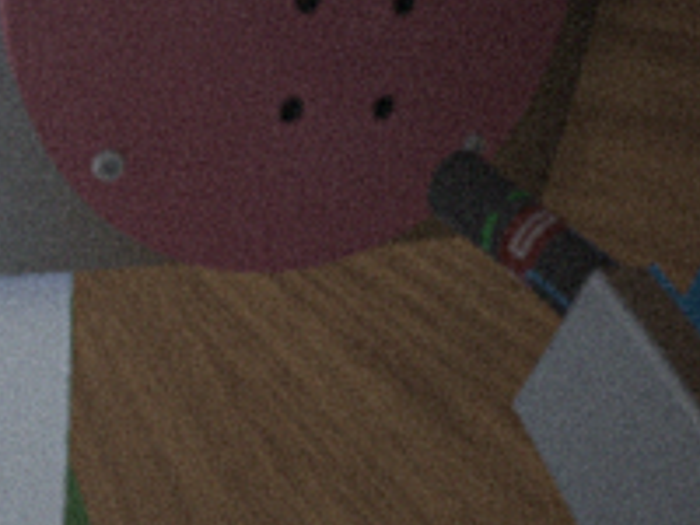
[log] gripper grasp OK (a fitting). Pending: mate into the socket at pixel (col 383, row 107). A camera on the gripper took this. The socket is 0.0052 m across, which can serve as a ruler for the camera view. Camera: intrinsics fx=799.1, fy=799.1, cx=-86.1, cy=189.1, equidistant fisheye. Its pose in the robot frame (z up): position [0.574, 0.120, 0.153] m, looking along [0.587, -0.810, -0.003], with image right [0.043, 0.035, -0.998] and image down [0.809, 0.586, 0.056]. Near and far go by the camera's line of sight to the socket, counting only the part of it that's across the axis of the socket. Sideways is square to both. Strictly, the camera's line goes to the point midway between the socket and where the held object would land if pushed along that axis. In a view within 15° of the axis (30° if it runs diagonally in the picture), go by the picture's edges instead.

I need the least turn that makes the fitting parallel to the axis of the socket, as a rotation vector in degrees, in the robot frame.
[3, 0, -5]
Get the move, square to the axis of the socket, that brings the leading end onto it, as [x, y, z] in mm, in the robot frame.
[-5.6, -0.5, 5.0]
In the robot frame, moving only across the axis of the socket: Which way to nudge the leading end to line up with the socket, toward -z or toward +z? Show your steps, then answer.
Move toward the bottom of the picture ≈ -1.9 mm, along [0.83, 0.07, 0.56]
Move further from the camera ≈ -7.3 mm, along [0.55, 0.05, -0.83]
z: -1.9 × 0.56 + -7.3 × -0.83 = 5.0 mm
So: +z
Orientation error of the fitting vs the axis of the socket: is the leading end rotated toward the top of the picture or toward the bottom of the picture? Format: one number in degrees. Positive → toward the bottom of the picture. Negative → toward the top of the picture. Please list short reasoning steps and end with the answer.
Leading end at (439, 172)
30 mm back along its center line: (548, 256)
If it were straight, that would be at (537, 272)
The difference has a component of 19.1 px toward the top of the picture
At about 6.47 px/mm, that's 19.1 / 6.47 = 3.0 mm
Its rear end leans asin(3.0 / 30) = 6° that way, so its leading end points toward the bottom of the picture
So: 6
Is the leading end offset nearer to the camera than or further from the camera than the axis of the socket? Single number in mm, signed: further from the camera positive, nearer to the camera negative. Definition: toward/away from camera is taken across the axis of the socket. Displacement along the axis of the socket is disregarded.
7.3
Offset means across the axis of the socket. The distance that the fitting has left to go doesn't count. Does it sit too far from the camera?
Yes.
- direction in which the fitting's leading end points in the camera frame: [-0.08, -0.43, 0.90]
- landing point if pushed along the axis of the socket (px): (398, 133)
